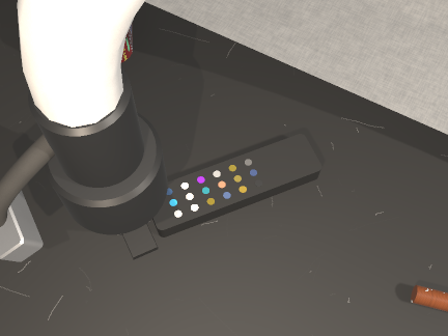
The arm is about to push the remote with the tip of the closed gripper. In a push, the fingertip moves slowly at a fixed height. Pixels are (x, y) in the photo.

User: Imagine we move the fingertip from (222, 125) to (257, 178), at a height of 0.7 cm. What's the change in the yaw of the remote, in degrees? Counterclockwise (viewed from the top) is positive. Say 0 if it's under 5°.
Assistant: -21
